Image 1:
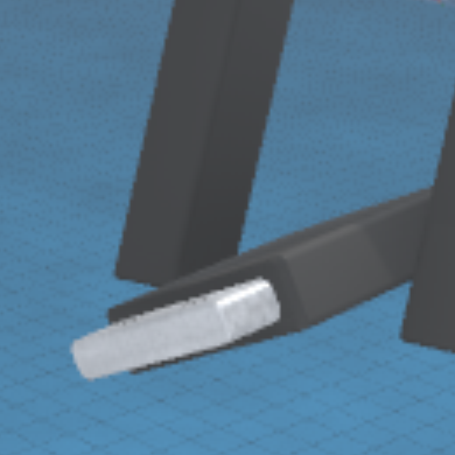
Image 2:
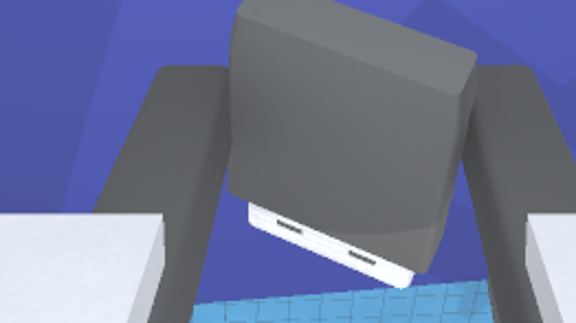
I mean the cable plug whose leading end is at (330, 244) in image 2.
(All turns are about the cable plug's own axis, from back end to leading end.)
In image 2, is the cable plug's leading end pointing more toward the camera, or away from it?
Away

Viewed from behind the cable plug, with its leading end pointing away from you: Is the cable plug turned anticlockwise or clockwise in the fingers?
Clockwise

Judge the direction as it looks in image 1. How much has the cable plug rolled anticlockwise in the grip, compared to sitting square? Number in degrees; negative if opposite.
+23

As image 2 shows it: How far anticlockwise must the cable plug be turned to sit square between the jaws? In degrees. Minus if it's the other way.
+23

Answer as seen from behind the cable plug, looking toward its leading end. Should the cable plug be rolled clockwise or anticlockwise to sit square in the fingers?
Anticlockwise
